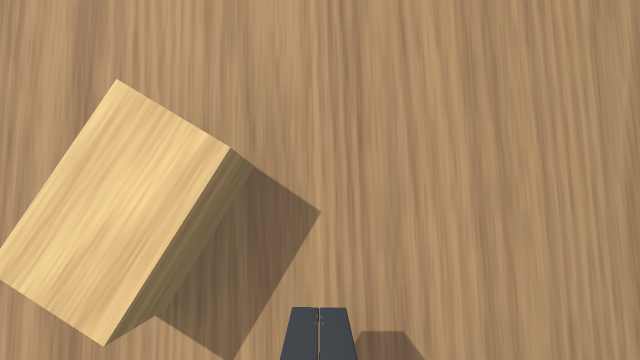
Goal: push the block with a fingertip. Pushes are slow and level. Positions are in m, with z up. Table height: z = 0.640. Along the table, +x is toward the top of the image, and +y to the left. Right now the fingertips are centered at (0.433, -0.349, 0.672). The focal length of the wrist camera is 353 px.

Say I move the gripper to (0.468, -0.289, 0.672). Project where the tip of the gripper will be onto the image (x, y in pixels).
(128, 211)

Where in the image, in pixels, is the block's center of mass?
(143, 209)

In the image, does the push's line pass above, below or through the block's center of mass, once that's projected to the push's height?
Through it

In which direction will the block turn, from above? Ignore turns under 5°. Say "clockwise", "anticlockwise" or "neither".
neither

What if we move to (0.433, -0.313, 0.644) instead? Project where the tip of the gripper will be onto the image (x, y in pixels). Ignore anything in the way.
(224, 303)
